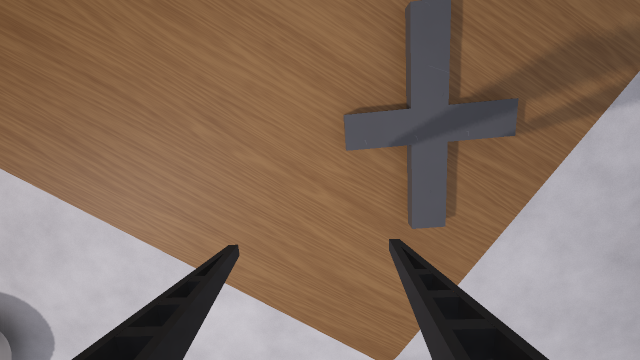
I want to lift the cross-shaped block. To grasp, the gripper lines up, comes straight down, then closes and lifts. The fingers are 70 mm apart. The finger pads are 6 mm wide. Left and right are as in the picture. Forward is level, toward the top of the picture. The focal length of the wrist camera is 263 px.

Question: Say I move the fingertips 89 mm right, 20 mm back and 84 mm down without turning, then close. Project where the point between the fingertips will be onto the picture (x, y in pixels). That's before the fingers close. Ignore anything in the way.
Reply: (432, 219)

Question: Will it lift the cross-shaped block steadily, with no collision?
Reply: No.

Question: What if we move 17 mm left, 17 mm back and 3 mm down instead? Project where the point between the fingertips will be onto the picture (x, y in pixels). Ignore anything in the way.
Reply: (279, 275)

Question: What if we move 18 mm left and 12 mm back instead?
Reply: (275, 270)

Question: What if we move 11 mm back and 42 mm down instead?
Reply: (316, 229)

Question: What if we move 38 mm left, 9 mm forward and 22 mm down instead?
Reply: (245, 211)

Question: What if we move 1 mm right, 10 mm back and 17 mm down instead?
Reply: (317, 248)

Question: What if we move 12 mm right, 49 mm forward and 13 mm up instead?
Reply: (342, 145)

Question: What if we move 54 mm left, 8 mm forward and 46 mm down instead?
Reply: (231, 198)
